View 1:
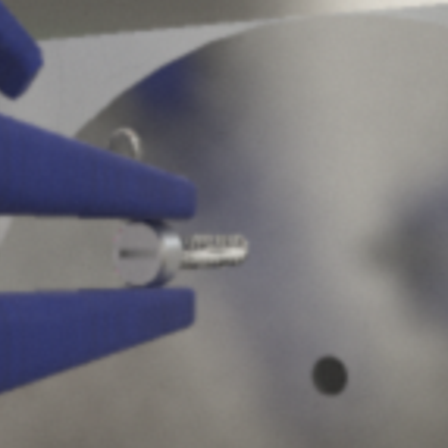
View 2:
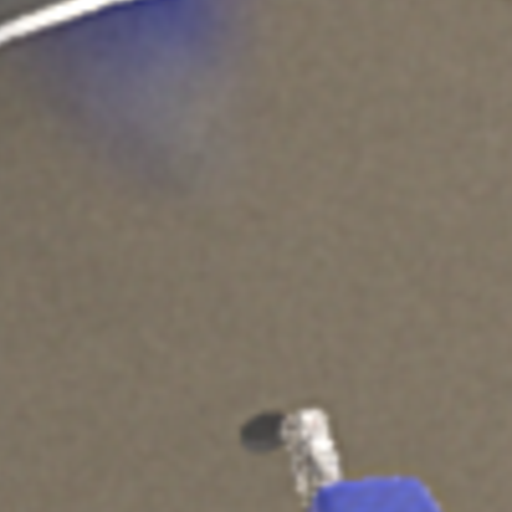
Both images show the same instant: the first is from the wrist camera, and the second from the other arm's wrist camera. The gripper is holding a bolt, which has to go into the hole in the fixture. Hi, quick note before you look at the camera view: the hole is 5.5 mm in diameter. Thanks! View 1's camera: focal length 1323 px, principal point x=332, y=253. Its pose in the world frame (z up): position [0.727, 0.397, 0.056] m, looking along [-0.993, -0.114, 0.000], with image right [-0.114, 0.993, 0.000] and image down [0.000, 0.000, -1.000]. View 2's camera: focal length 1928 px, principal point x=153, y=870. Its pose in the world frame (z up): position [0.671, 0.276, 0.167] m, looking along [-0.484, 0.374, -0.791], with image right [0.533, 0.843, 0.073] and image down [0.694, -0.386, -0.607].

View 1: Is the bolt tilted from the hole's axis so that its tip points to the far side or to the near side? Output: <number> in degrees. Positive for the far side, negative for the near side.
-3
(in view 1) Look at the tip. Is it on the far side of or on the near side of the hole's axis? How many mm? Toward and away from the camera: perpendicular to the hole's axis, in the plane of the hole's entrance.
Far side, 1.5 mm
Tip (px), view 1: x=235, y=250
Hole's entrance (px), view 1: x=329, y=376
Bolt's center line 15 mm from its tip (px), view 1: x=160, y=253
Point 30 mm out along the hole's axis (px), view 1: x=208, y=397
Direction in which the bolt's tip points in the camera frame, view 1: [0.50, -0.03, 0.87]
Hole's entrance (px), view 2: x=265, y=433
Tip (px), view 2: x=304, y=426
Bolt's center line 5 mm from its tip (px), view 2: x=315, y=465
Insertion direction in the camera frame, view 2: [-0.20, -0.79, 0.59]
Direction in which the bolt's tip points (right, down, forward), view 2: [-0.15, -0.81, 0.57]
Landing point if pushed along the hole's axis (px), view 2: x=255, y=295
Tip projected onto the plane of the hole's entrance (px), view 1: x=309, y=250
